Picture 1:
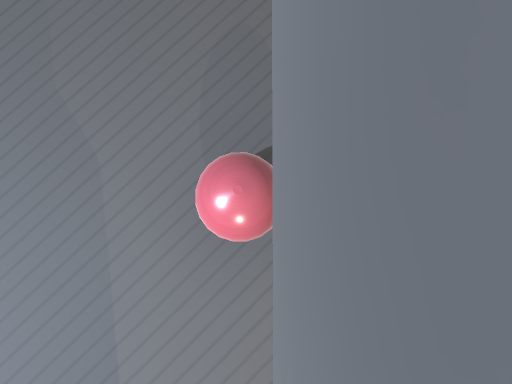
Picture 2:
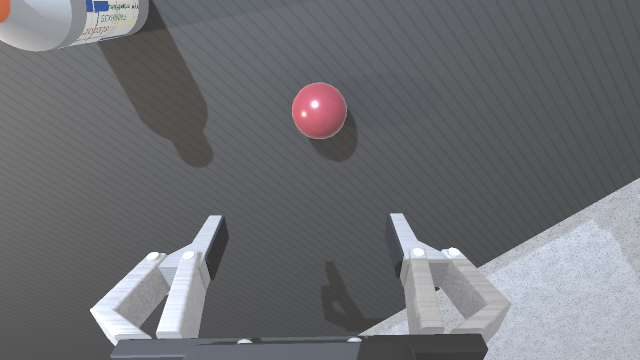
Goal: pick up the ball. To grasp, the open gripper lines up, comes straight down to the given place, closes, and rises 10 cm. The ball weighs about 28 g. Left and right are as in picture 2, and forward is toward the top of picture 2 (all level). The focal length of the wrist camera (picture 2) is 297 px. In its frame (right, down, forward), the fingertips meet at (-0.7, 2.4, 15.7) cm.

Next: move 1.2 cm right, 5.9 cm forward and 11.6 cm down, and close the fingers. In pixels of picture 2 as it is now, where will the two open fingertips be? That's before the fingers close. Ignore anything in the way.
(269, 67) and (379, 66)

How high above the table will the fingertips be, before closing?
2.2 cm

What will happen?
The fingers miss it, and close on air.

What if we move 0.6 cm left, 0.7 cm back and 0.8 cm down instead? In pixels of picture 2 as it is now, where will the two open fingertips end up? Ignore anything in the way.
(222, 226) and (371, 224)

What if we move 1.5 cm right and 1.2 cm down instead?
(259, 212) and (407, 210)

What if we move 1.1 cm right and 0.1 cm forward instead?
(247, 225) and (406, 223)

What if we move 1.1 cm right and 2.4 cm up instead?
(237, 261) and (419, 258)

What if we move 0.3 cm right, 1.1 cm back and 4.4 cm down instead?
(250, 197) and (374, 195)

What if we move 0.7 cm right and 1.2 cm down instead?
(245, 213) and (394, 211)

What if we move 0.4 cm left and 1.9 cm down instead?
(228, 205) and (372, 203)

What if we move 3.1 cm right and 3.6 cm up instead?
(278, 282) and (475, 279)
